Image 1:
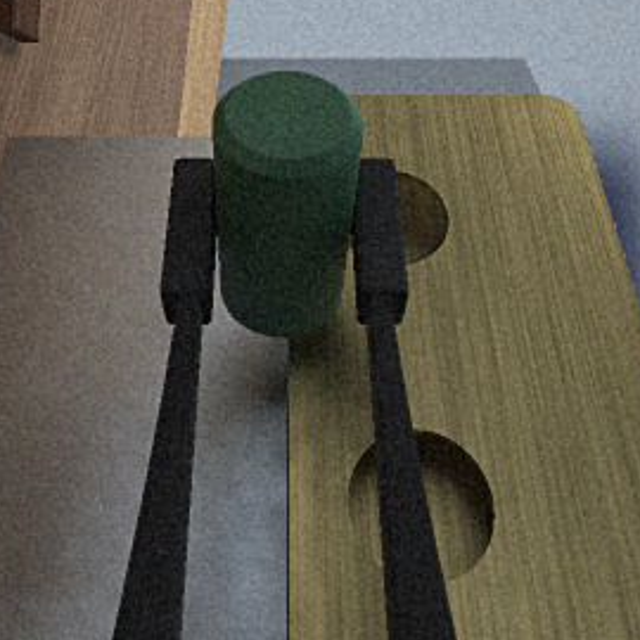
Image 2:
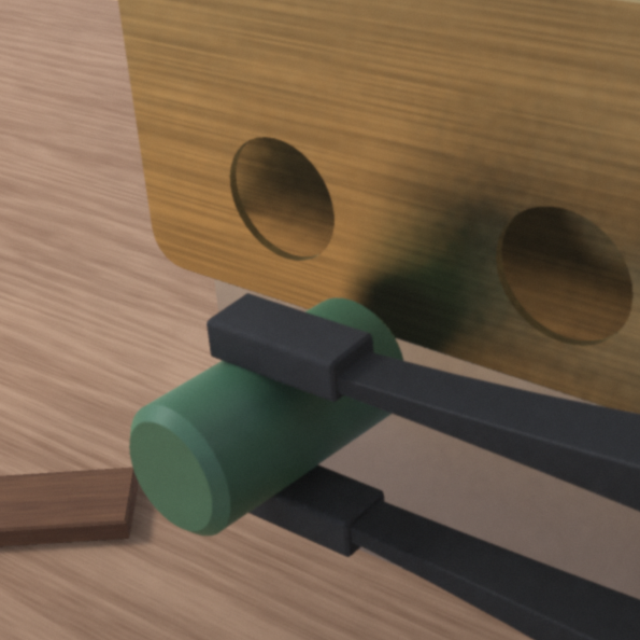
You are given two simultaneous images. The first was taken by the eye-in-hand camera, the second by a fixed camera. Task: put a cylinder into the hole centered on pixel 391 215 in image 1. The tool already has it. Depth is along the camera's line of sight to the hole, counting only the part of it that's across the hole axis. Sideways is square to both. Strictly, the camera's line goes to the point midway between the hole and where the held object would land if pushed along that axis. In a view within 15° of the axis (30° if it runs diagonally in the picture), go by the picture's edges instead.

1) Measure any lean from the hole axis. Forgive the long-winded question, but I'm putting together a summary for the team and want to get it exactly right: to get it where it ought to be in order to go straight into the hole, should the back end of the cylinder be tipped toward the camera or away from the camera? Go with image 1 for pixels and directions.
Toward

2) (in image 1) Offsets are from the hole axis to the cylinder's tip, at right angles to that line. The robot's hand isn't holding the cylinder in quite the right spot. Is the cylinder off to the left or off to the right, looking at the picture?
It's off to the left.

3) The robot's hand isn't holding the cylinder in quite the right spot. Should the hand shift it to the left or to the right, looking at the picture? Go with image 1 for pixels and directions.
It should shift it to the right.

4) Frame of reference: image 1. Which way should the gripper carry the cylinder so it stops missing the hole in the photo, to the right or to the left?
It should carry it to the right.

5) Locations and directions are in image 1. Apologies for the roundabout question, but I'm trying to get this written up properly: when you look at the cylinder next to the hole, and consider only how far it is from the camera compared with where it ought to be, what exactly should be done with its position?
Move it farther from the camera

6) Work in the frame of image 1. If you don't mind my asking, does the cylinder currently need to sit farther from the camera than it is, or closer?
farther

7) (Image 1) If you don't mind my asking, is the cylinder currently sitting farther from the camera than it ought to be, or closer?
closer
